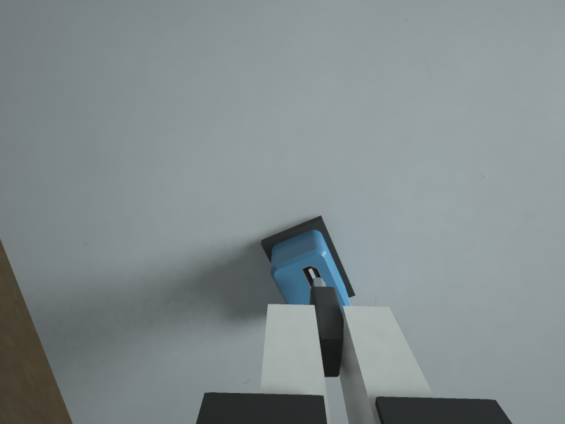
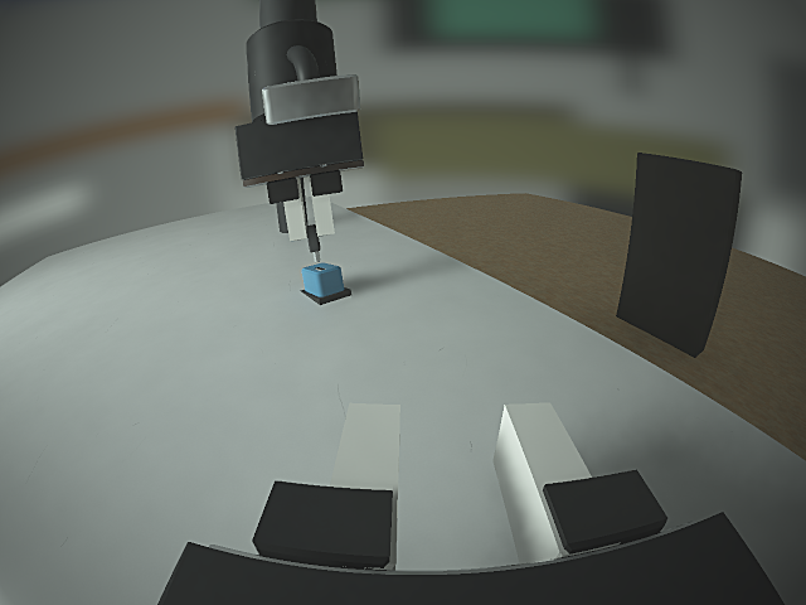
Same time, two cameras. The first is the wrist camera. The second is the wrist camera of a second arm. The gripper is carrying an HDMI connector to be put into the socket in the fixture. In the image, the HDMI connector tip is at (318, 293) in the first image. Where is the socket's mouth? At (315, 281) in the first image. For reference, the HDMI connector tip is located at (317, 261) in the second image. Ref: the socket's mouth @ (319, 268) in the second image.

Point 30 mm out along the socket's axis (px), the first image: (324, 334)
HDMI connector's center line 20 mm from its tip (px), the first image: (325, 331)
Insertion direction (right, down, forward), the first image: [0.01, -0.33, 0.94]
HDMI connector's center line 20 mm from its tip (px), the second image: (313, 237)
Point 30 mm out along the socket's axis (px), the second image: (313, 233)
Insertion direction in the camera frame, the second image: [0.11, 0.94, 0.32]
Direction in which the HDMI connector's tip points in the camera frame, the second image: [0.14, 0.95, 0.27]
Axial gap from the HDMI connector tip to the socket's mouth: 6.4 mm
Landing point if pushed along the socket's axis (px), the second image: (318, 268)
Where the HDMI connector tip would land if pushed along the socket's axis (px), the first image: (316, 283)
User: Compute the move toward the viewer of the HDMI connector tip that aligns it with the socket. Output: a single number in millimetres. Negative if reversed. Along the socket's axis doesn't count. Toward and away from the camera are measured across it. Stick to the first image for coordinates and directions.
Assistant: 1.0
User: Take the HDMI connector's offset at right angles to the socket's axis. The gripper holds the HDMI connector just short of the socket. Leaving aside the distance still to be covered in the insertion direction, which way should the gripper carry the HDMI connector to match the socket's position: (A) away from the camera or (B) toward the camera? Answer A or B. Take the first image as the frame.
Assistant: B
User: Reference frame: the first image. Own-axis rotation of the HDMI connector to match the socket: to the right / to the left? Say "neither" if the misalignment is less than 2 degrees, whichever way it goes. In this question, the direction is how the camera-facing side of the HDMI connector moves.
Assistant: Left
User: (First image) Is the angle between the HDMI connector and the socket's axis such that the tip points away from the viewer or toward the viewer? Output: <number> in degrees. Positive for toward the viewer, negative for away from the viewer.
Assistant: 3
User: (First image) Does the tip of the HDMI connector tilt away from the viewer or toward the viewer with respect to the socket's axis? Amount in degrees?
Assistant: Toward, 3 degrees
